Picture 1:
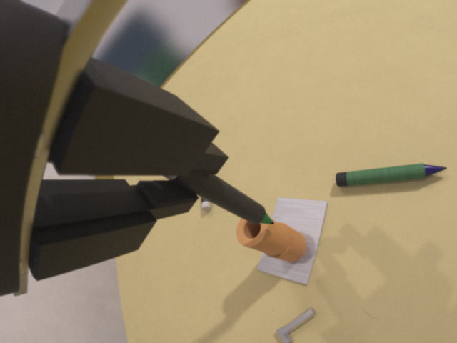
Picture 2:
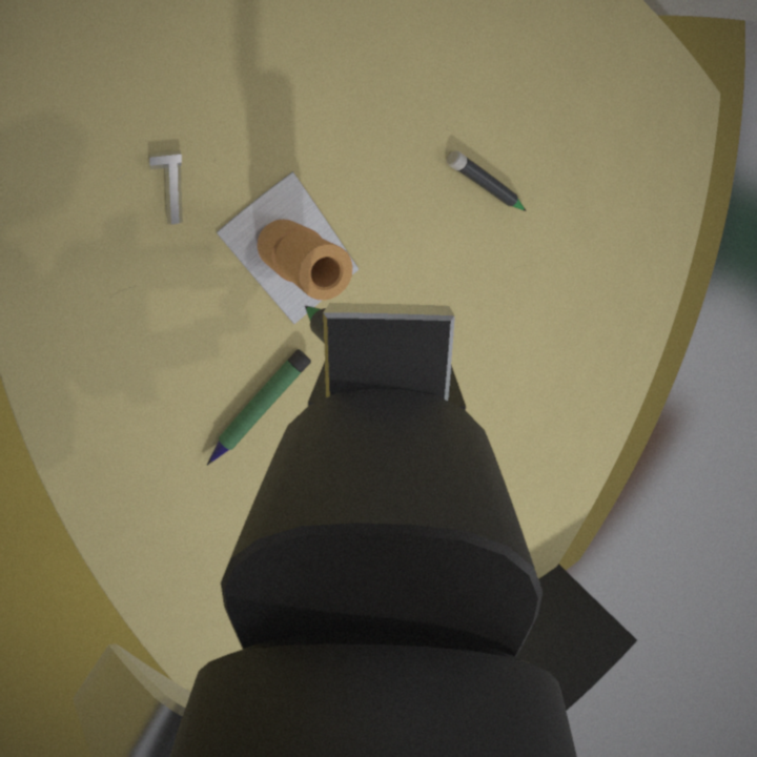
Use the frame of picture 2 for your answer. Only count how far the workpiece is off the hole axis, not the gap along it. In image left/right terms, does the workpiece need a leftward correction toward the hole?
No
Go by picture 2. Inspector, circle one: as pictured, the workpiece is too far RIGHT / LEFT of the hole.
Left
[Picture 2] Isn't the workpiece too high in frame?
No
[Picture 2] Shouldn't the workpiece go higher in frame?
Yes
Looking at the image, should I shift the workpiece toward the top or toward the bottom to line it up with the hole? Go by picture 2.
Shift it toward the top of the image.
